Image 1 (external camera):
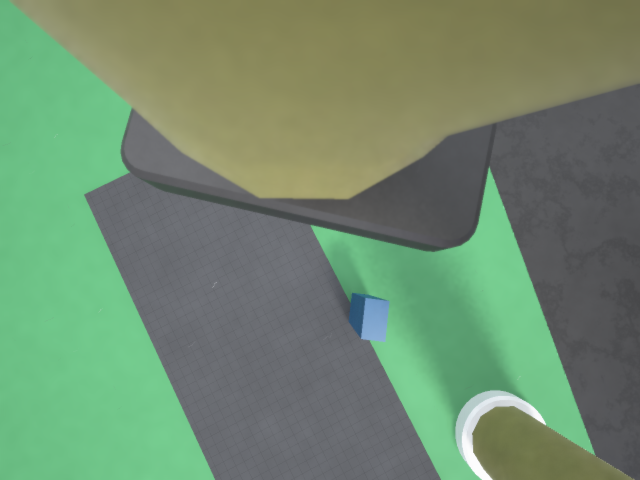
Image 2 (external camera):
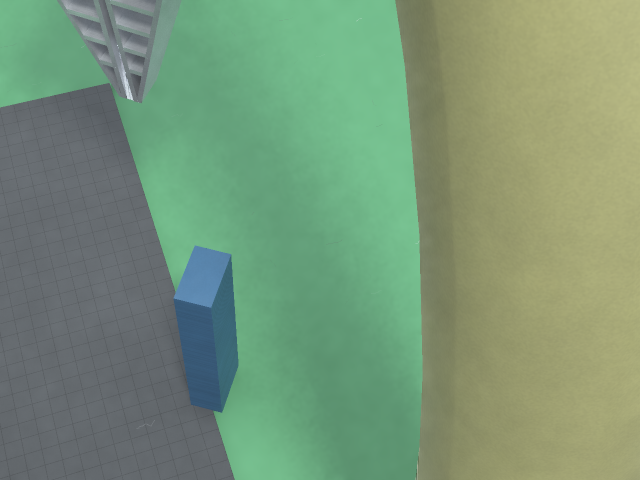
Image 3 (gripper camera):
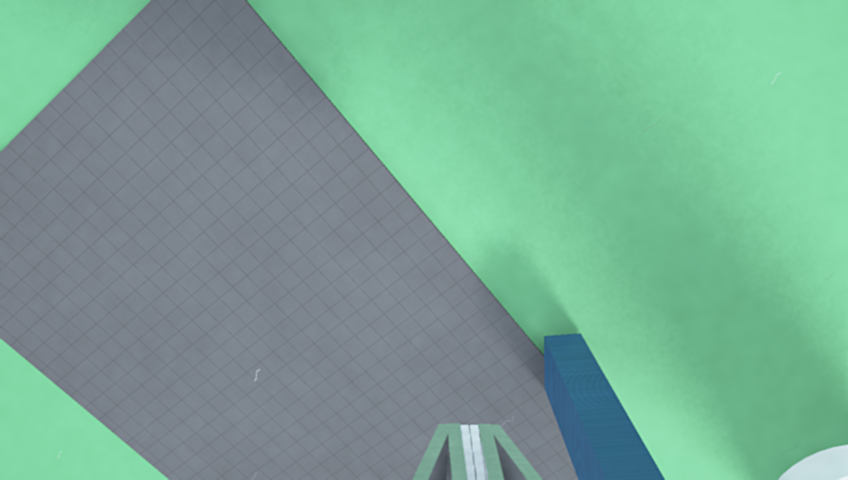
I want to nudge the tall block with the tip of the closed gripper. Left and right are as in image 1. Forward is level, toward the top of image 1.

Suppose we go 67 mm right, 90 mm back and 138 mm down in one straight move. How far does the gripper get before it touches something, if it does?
About 102 mm
